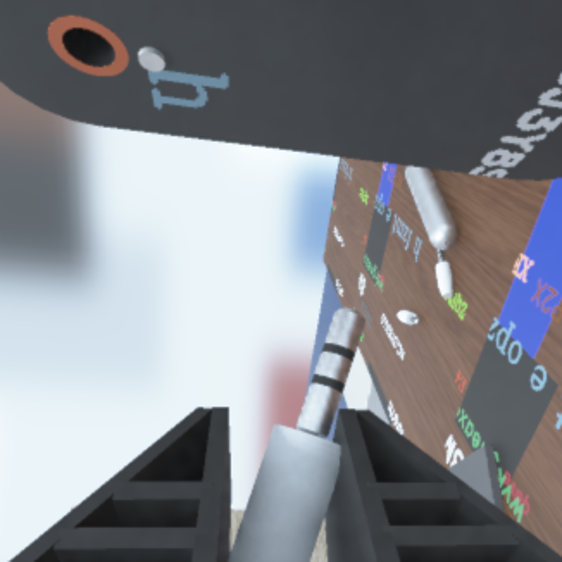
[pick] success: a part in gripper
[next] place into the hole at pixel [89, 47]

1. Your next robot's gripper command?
Swing the part's rear end 17° to the right, pivoting on its tip. Shift the part 24.6 mm to the left and 12.8 mm toward the viewer. Then guide it straight in.
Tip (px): [351, 312]
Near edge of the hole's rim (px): [82, 27]
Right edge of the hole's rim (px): [115, 51]
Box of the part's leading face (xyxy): [341, 307, 362, 317]
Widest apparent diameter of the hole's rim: 58 px
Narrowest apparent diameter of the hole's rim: 33 px
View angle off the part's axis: 72°
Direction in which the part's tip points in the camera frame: [0.32, -0.94, 0.10]
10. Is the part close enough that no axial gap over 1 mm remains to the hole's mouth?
No
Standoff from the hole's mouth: 15.8 mm
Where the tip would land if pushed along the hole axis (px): [356, 171]
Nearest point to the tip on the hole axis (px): [74, 244]
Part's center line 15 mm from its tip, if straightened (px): [347, 453]
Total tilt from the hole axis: 17°
